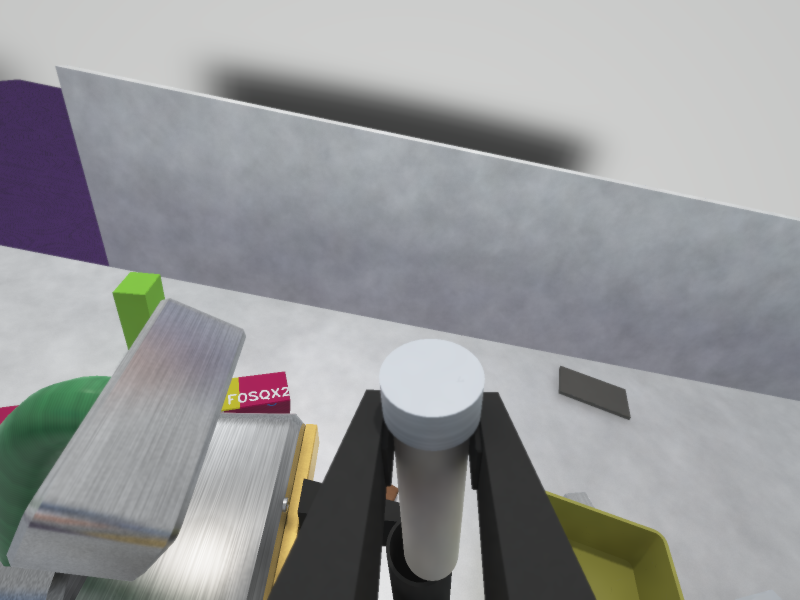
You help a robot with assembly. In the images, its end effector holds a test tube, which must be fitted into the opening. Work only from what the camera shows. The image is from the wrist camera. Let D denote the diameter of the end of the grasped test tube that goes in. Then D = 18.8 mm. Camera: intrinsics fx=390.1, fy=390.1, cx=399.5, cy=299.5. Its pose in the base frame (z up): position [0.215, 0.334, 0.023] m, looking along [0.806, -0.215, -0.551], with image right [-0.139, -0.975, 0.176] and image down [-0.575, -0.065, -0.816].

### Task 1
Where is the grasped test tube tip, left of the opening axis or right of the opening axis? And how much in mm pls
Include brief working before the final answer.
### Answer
Tip at [431, 550], opening at [419, 547]
Gap along the axis ≈ 0.2 mm
Pushed straight in, it lands at [431, 550]
Its miss has a component of 11.4 px right
Scale that way ≈ 2.89 px/mm
Offset = 11.4 / 2.89 = 3.9 mm
Answer: Right, 3.9 mm
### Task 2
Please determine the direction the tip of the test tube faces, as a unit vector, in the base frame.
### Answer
[0.00, -0.22, -0.97]
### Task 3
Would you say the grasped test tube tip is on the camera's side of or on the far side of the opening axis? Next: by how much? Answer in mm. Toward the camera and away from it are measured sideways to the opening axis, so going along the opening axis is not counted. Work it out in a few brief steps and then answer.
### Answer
Tip at [431, 550], opening at [419, 547]
Gap along the axis ≈ 0.2 mm
Pushed straight in, it lands at [431, 550]
Its miss has a component of 3.0 px towards the camera
Scale that way ≈ 3.18 px/mm
Offset = 3.0 / 3.18 = 0.9 mm
Answer: Camera's side, 0.9 mm
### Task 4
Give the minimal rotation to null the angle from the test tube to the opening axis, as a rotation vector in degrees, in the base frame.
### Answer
[0, 0, 0]
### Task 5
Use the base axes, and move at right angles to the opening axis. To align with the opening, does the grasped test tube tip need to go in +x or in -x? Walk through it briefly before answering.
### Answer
Move right ≈ -4.0 mm, along [-0.17, -0.96, 0.22]
Move away from the camera ≈ 0.9 mm, along [0.99, -0.17, 0.04]
x: -4.0 × -0.17 + 0.9 × 0.99 = 1.6 mm
Answer: +x
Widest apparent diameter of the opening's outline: 66 px
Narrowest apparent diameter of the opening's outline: 60 px
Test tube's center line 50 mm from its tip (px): [431, 469]
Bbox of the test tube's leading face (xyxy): [406, 524, 455, 578]
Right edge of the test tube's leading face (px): [455, 550]
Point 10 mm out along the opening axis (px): [419, 533]
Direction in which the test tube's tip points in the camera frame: [0.05, 0.81, 0.58]
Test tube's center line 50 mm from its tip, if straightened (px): [431, 469]
